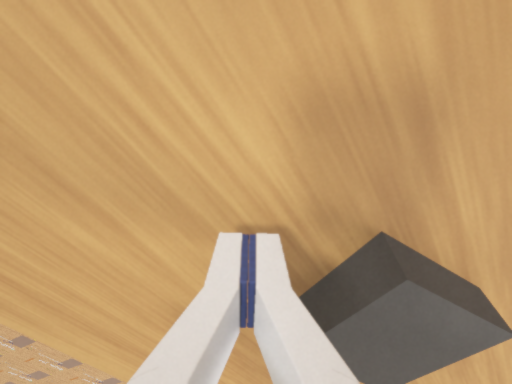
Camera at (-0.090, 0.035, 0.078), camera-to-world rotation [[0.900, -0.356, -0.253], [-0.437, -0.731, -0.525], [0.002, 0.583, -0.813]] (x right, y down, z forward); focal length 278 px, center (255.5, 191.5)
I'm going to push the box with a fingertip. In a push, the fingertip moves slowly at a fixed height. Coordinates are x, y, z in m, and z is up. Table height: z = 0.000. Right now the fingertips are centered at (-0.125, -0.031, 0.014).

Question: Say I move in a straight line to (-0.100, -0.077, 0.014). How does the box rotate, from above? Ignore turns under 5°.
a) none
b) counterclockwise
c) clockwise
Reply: a
